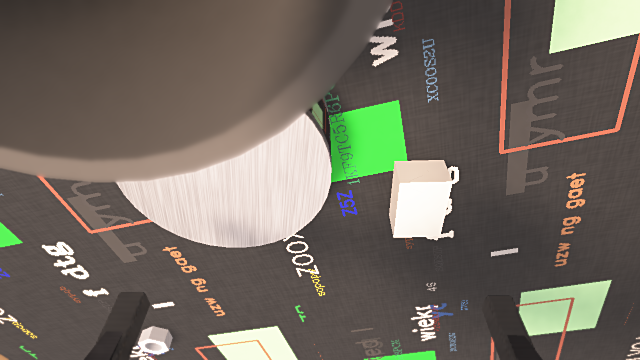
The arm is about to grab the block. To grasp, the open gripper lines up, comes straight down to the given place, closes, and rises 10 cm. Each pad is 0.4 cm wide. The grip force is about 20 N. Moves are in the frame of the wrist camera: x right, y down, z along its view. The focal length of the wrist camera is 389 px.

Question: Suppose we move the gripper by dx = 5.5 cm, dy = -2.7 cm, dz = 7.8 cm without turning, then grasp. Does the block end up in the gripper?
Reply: Yes.

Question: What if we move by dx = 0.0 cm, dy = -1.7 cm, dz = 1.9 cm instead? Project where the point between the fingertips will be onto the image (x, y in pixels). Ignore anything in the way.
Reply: [316, 235]

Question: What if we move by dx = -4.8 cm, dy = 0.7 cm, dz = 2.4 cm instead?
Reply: [188, 297]
